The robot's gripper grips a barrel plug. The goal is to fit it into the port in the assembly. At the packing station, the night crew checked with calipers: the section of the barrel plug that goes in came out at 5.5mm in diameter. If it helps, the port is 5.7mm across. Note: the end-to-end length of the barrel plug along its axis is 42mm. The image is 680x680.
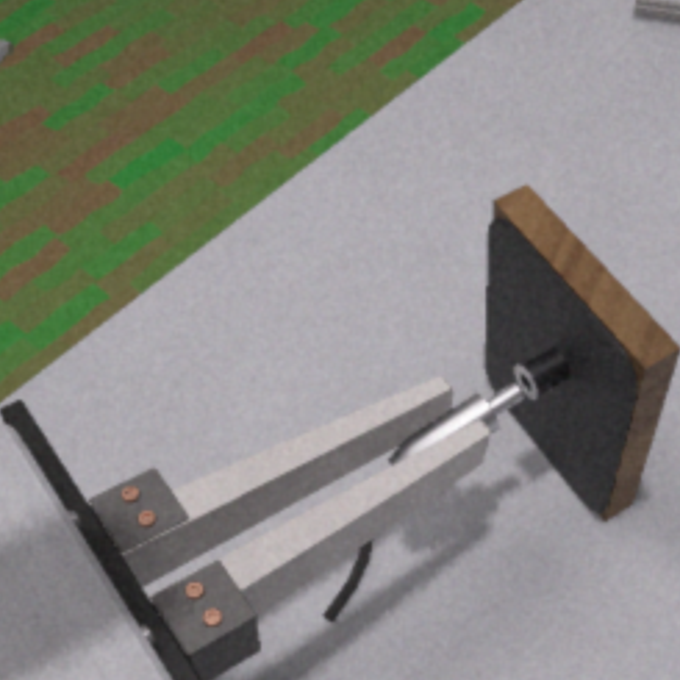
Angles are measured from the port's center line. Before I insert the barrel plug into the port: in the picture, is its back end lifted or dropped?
Dropped
